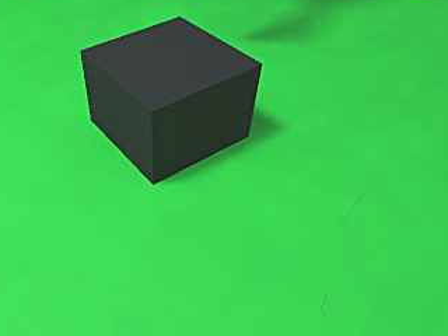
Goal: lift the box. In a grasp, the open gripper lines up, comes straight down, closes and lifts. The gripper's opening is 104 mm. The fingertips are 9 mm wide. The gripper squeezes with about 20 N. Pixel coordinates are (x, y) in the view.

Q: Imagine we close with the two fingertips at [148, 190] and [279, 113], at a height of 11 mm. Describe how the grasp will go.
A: A finger catches its edge, and pushes it aside.
